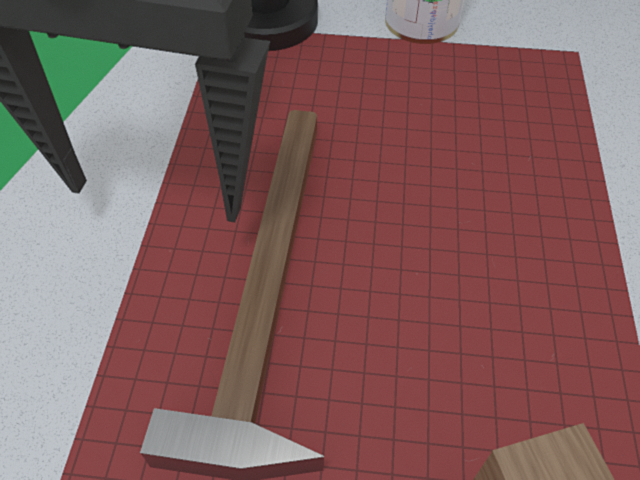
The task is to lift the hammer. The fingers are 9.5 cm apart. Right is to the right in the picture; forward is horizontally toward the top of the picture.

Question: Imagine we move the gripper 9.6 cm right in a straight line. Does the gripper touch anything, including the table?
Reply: No.
